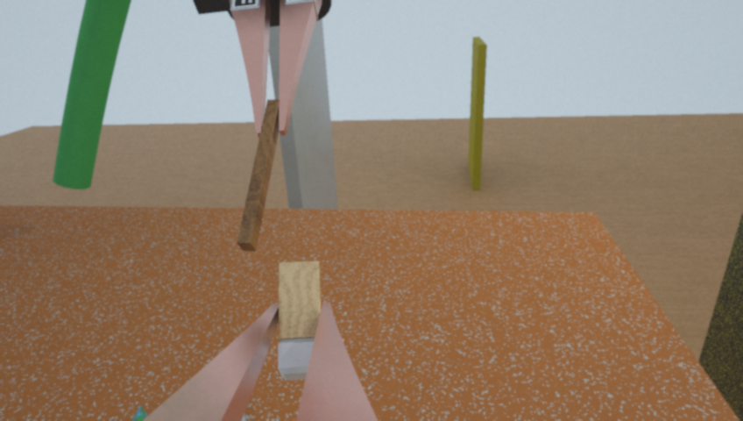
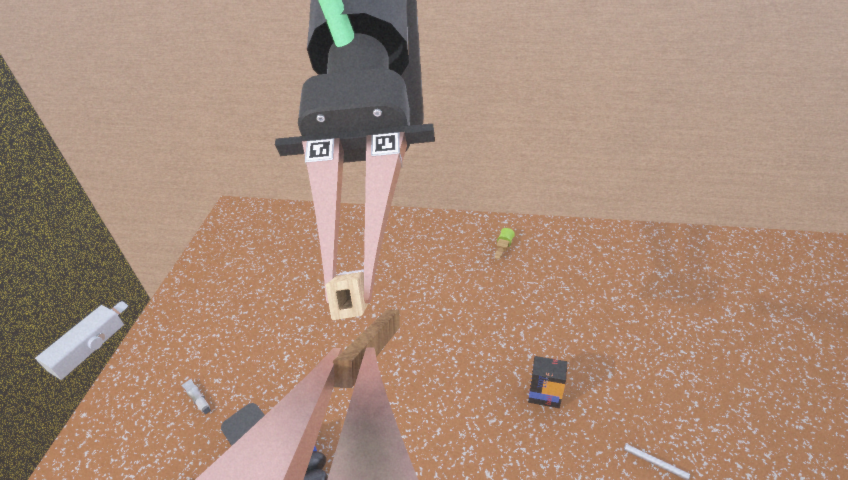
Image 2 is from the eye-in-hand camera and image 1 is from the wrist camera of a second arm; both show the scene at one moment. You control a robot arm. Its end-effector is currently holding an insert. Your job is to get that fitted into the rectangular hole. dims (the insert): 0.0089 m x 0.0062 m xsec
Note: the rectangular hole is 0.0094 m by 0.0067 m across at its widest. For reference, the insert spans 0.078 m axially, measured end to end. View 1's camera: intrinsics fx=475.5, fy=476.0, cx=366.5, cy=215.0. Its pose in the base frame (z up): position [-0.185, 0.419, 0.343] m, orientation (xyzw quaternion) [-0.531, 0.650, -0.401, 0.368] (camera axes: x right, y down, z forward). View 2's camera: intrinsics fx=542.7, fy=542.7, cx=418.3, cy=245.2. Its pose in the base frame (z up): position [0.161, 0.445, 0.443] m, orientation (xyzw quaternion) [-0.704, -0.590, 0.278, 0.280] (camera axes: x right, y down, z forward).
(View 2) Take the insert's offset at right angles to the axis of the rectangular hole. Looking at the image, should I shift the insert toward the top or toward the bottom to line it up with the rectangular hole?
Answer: Shift it toward the top of the image.
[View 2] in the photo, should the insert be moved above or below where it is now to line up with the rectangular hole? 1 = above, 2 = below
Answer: 1
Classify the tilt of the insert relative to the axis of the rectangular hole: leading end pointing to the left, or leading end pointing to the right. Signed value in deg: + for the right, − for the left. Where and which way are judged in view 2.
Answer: 8.4
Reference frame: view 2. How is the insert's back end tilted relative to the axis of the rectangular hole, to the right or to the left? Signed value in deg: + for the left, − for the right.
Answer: 8.4
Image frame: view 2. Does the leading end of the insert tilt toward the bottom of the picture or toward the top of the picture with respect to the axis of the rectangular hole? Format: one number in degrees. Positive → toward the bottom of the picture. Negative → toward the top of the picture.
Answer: -0.9
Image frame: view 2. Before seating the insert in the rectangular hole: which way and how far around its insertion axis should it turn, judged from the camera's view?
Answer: counterclockwise 8.3°
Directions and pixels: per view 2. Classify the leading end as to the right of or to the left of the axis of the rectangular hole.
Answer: right
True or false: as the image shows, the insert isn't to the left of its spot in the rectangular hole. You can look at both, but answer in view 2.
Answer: True
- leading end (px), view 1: (246,247)
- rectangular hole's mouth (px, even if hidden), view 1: (300,270)
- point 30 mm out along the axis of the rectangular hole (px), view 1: (299,204)
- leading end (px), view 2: (392,319)
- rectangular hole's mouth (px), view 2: (344,299)
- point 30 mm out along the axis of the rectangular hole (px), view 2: (333,311)
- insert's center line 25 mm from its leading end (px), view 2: (380,332)
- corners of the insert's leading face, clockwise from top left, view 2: (385,309), (399,309), (399,328), (386,328)
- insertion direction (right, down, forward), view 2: [0.01, -0.08, 1.00]
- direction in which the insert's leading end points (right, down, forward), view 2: [0.16, -0.09, 0.98]
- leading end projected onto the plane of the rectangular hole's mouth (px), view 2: (394,312)
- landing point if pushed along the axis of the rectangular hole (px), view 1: (245,280)
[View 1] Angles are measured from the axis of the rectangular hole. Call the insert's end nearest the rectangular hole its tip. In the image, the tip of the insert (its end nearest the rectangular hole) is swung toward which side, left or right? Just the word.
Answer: left
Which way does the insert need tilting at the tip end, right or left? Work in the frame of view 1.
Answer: Right
